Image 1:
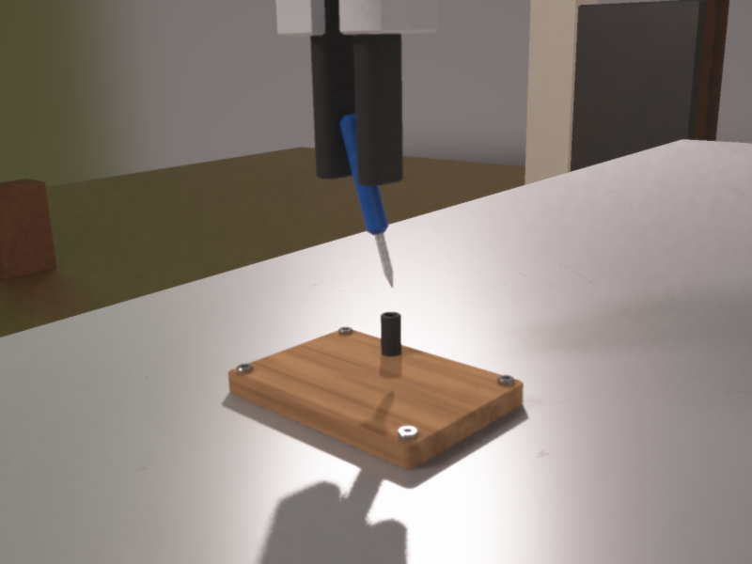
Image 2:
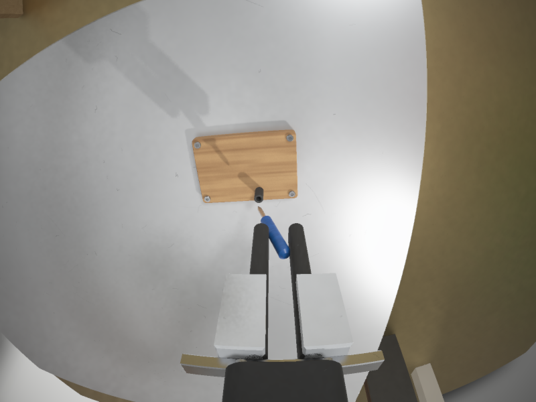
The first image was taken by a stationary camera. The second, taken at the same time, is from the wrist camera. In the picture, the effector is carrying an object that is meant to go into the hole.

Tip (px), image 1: (392, 287)
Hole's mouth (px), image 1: (390, 314)
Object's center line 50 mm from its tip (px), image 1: (361, 162)
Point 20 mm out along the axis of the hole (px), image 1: (389, 265)
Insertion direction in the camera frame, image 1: [0.02, 0.96, 0.28]
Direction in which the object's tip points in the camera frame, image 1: [0.24, 0.97, 0.07]
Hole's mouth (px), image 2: (258, 199)
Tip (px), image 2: (258, 206)
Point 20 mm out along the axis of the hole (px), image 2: (257, 211)
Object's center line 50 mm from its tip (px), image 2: (276, 239)
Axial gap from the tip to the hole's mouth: 0.0106 m
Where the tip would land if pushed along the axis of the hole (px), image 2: (258, 200)
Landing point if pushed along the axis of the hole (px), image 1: (392, 313)

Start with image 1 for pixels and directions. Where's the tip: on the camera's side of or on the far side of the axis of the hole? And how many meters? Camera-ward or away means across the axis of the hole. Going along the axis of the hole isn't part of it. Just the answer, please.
Far side, 0.0007 m

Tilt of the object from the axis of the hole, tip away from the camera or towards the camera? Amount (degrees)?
Towards, 12°

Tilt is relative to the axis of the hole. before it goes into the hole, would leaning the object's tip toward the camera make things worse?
yes

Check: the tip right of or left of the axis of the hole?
Right

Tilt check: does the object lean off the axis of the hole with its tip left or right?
Right

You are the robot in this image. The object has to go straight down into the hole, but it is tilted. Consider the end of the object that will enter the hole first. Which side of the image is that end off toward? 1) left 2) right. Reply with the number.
2

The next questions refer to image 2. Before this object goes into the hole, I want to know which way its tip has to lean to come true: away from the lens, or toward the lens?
Toward the lens

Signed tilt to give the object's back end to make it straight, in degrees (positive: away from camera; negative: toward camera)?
+3°
